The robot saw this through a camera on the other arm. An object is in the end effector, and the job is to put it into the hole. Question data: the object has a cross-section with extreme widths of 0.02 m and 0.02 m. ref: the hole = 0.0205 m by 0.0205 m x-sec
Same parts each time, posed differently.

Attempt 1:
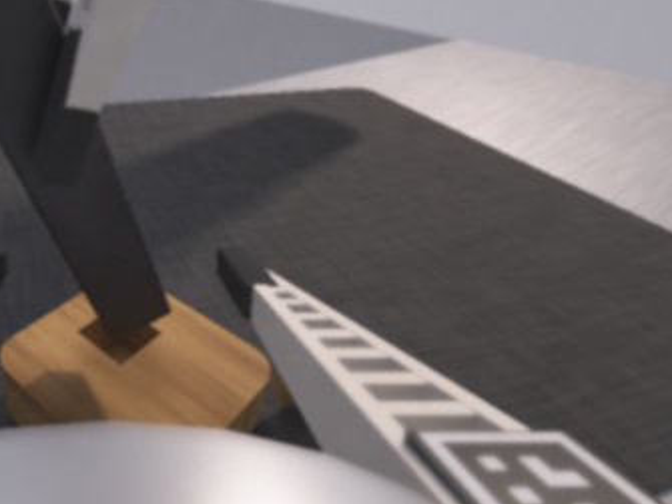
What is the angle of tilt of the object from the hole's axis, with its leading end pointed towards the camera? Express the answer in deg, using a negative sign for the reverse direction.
-13
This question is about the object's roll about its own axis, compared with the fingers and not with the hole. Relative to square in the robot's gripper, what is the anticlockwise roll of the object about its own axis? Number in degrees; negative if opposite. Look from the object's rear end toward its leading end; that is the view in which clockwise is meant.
0
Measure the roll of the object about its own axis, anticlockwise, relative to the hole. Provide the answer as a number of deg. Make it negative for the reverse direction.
-25
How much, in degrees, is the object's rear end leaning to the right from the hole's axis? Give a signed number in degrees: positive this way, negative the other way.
-18
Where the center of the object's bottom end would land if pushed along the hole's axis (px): (126, 349)

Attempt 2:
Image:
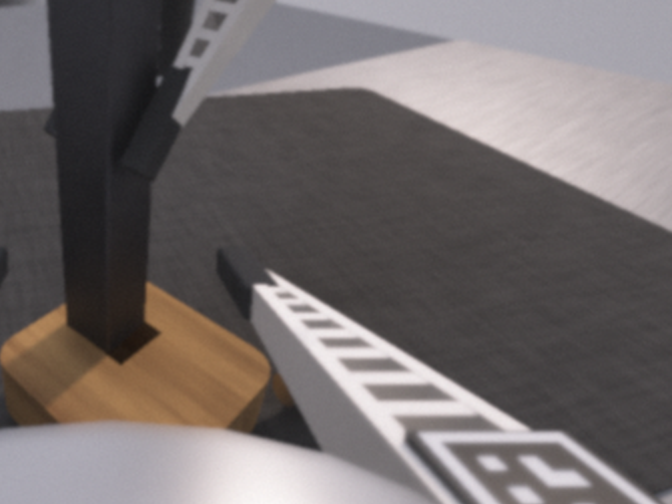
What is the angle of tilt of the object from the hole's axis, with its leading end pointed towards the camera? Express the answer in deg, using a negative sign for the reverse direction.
0
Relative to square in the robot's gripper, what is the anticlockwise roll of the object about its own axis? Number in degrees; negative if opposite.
0
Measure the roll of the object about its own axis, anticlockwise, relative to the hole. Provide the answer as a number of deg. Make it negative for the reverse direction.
3
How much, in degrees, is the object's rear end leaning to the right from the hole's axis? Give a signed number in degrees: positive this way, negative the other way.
-2
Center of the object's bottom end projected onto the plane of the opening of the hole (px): (105, 323)

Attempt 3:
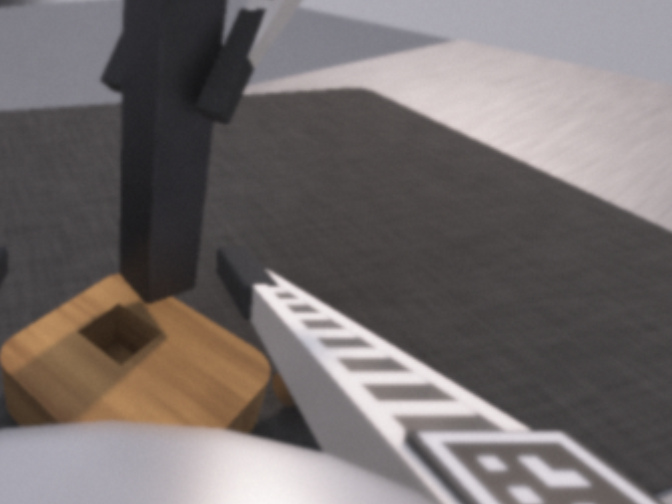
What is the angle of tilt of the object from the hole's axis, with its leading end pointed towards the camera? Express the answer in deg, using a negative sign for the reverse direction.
2
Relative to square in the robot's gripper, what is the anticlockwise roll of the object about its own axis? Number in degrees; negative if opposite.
-23
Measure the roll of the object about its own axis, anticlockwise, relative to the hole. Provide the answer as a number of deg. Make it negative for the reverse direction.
-18
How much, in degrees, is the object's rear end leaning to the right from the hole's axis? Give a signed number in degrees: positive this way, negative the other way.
-2
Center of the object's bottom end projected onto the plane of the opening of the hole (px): (153, 306)

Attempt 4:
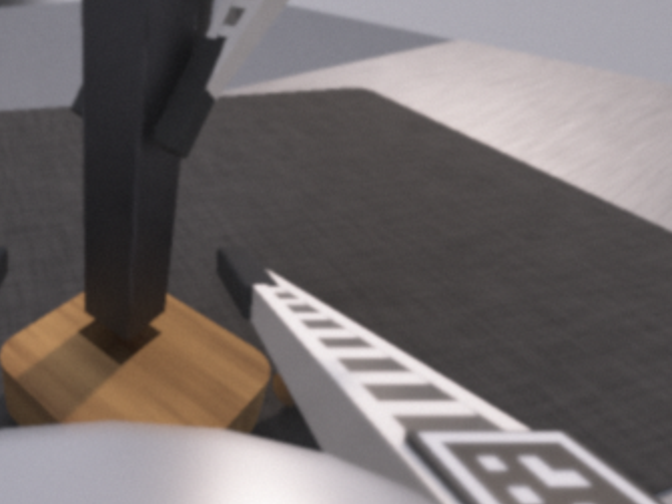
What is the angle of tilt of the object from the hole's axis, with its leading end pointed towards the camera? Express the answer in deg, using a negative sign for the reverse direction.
0
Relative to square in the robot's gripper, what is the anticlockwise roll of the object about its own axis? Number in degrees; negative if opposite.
0
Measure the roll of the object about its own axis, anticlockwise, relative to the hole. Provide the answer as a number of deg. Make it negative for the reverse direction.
2
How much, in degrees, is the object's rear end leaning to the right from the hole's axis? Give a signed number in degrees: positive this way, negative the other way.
0
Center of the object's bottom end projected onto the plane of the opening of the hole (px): (124, 327)

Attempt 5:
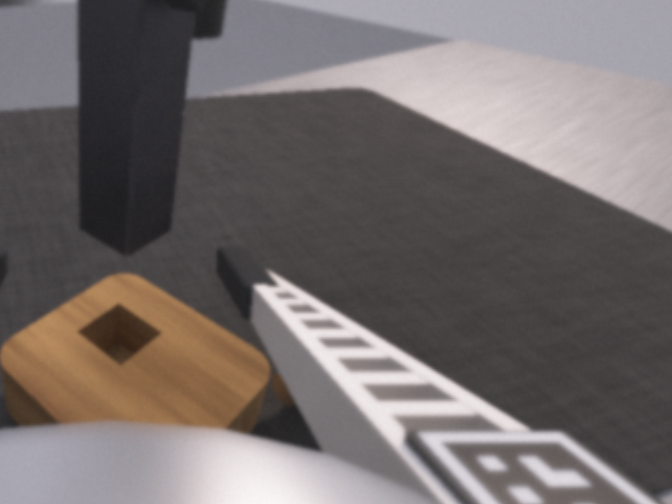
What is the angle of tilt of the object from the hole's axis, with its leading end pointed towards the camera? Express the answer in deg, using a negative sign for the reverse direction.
0
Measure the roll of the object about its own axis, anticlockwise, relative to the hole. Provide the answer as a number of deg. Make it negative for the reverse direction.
0
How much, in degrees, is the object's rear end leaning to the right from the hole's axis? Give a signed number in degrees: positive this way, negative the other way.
0
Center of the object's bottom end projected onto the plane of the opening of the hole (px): (119, 332)

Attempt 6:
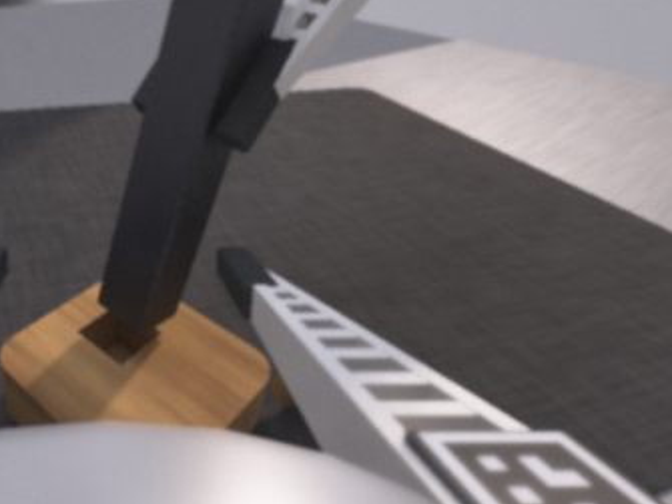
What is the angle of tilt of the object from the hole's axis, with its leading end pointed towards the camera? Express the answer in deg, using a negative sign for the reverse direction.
5
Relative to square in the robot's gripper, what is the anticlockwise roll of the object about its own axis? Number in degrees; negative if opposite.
2
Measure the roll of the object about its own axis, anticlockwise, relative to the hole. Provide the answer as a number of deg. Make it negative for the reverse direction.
0
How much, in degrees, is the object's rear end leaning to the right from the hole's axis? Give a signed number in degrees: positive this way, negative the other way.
10
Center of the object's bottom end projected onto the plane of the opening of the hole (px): (135, 327)

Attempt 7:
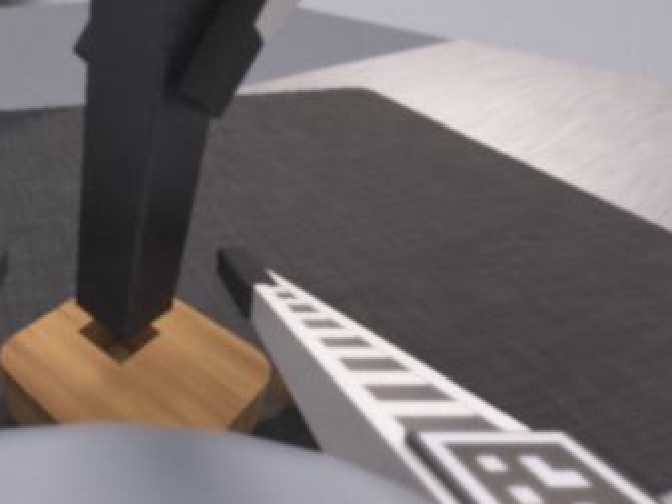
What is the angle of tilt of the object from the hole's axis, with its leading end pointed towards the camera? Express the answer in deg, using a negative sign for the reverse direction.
-2
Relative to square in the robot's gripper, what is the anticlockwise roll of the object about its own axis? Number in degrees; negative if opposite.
0
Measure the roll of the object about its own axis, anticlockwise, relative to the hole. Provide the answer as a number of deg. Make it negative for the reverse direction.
-1
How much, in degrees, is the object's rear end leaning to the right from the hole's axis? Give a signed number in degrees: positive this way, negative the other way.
3
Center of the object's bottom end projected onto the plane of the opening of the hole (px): (119, 373)
